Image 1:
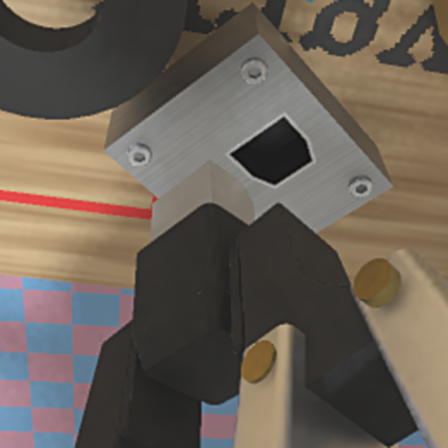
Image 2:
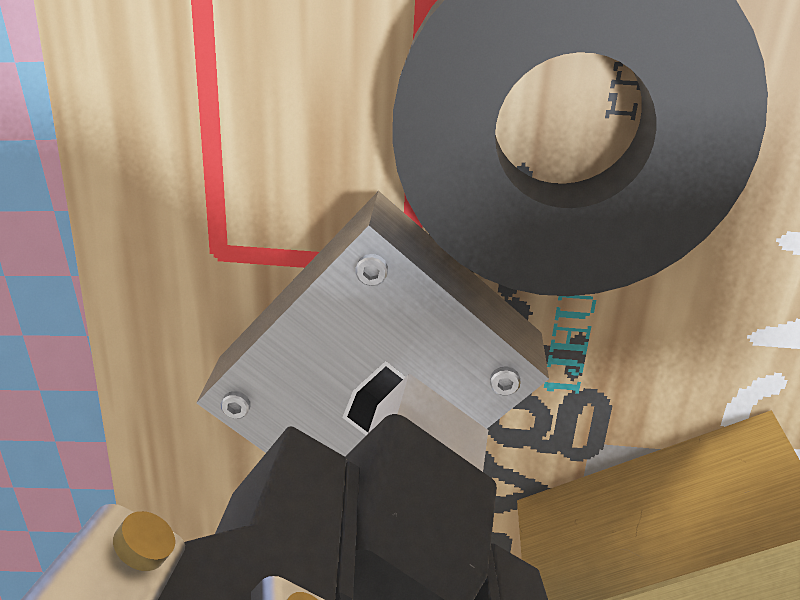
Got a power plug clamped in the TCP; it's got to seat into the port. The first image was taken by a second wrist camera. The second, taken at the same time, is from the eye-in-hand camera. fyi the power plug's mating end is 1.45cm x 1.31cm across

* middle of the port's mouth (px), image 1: [275, 154]
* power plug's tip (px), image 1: [207, 199]
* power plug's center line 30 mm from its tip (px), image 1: [214, 351]
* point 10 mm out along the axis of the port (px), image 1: [280, 183]
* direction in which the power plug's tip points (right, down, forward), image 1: [-0.05, -0.62, 0.78]
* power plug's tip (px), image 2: [422, 426]
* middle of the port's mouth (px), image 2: [391, 411]
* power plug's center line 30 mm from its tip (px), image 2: [382, 590]
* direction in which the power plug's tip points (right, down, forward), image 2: [0.18, -0.50, 0.84]
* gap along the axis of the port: 25.4 mm
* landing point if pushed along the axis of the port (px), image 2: [429, 337]
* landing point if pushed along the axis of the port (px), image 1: [205, 121]
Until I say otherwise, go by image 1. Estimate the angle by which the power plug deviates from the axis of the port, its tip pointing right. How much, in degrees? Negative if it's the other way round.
-1
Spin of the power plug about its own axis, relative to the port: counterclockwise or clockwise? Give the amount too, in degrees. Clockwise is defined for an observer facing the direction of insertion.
counterclockwise, 5 degrees
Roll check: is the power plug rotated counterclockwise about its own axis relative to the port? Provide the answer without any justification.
yes
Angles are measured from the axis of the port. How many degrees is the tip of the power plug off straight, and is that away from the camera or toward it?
6°, toward the camera
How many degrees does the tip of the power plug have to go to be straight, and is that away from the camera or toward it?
6°, away from the camera
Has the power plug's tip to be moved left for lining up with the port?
no
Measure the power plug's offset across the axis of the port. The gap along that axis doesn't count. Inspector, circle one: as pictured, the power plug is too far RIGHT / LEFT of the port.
Left
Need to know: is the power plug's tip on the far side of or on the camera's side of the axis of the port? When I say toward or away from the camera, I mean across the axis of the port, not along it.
camera's side
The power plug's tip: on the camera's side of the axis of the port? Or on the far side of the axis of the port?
camera's side
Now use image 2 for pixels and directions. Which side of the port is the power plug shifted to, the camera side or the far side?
The camera side, 16.7 mm.
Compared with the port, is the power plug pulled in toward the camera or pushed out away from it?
Pulled in
